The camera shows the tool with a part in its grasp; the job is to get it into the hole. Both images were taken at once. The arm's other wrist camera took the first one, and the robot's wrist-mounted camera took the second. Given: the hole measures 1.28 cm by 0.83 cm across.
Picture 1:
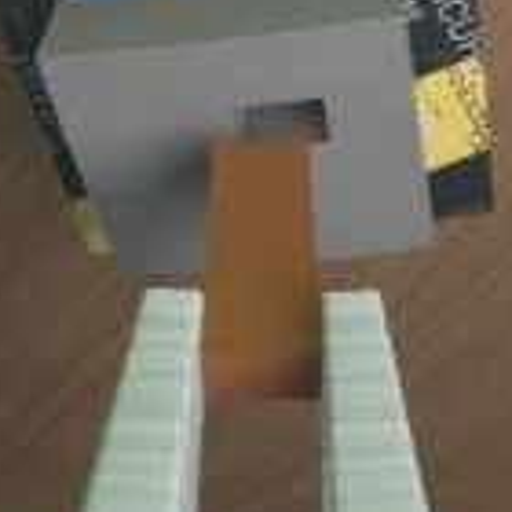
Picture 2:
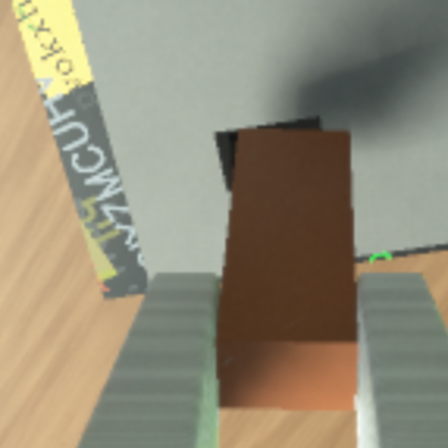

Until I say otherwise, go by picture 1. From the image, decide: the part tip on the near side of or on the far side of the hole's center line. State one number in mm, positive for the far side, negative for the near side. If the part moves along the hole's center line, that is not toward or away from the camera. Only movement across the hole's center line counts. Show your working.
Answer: Picture 1: tip at (262,165), hole at (281,125)
Picture 2: tip at (294,160), hole at (272,155)
Let g be the gap along the axis, d the offset away from picture 1's camera, and s the offset to the right in picture 1
s ≈ -2.5 mm
In picture 1 it looks 5.6 mm out along the axis: 0.66 g + 0.75 d + 0.01 s = 5.6
In picture 2 it looks 0.5 mm out along the axis: 0.46 g - 0.89 d - 0.02 s = 0.5
Solving: g = 5.7 mm, d = 2.5 mm
Answer: 2.5
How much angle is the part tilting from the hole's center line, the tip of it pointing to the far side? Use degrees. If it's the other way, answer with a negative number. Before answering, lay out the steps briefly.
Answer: Tip at (262,165)
30 mm back along its center line: (261,329)
If it were straight, that would be at (254,339)
The difference has a component of 10.0 px to the near side
At about 5.09 px/mm, that's 10.0 / 5.09 = 2.0 mm
Its back end leans asin(2.0 / 30) = 4° that way, so its tip points to the far side
Answer: 4
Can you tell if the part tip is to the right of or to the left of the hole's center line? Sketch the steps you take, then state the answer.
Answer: Tip at (262,165), hole at (281,125)
Gap along the axis ≈ 5.7 mm
Pushed straight in, it lands at (263,137)
Its miss has a component of 17.7 px left
Scale that way ≈ 7.21 px/mm
Offset = 17.7 / 7.21 = 2.5 mm
Answer: left
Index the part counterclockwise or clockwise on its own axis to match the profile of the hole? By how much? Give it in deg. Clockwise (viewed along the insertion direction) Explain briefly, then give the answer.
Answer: Across its tip, its midline runs from (215,165) to (309,164)
Matched to the hole, that would run from (216,170) to (308,158)
So it's rolled about 10° clockwise
Answer: counterclockwise, 10°
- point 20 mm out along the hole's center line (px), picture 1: (279,229)
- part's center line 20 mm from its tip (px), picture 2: (290,262)
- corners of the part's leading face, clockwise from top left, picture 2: (238,128), (349,129), (347,190), (240,189)
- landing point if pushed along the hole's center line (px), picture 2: (293,137)
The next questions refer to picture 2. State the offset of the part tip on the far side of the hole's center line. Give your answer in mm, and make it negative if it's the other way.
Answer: -2.3
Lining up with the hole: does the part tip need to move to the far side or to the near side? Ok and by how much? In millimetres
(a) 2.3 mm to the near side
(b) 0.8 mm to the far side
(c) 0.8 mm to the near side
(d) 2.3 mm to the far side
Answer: d
